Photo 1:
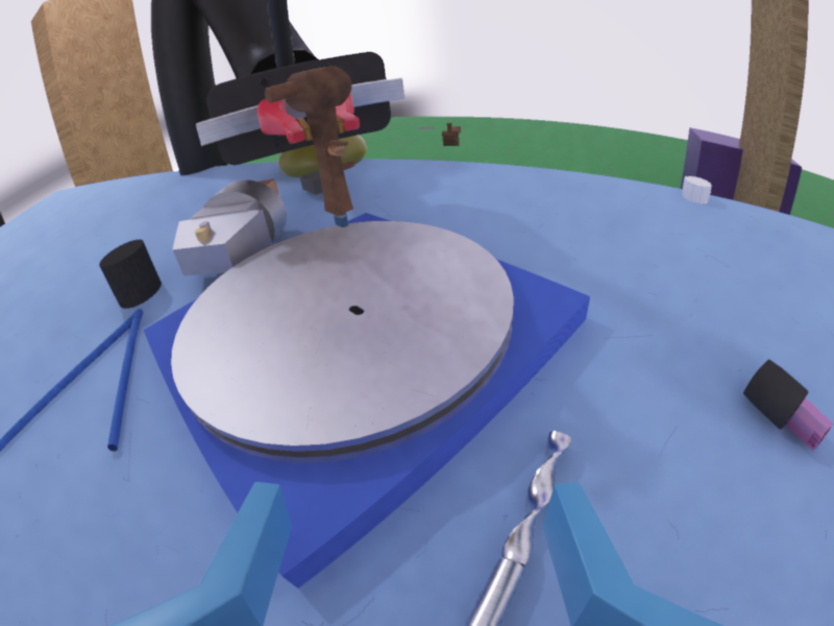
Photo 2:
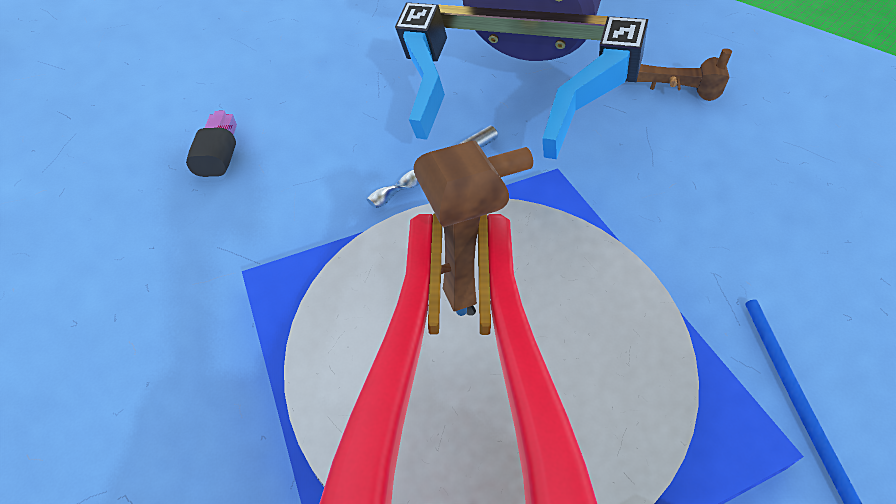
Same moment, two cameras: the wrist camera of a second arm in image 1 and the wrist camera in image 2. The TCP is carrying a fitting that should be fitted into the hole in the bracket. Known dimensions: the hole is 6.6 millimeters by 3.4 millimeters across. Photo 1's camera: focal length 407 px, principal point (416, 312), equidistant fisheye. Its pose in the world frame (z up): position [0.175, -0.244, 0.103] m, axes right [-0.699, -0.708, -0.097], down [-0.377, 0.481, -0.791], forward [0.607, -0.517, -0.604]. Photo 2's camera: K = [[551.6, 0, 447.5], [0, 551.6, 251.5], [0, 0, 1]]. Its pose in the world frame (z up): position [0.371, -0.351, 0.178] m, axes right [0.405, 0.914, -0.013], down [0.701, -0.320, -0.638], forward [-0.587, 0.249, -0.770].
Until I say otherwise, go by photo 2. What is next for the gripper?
Roll the fitting 2° anticlockwise, as seen from its upper end. Shift the fitting 2.9 mm to the right and 17.2 mm further from the camera. Then slide it straight in.
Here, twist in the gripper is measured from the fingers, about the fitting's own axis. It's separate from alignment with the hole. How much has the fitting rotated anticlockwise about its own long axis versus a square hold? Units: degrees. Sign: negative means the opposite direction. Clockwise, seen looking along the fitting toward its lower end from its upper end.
23
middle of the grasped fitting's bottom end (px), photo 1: (342, 224)
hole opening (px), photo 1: (356, 310)
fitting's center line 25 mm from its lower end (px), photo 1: (328, 158)
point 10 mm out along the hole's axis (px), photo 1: (351, 286)
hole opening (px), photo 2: (468, 307)
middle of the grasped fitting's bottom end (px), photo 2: (459, 307)
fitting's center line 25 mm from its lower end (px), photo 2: (459, 252)
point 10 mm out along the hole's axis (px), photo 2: (469, 290)
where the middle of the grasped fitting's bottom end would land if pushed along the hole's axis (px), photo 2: (459, 351)
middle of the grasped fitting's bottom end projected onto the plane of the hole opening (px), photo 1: (354, 284)
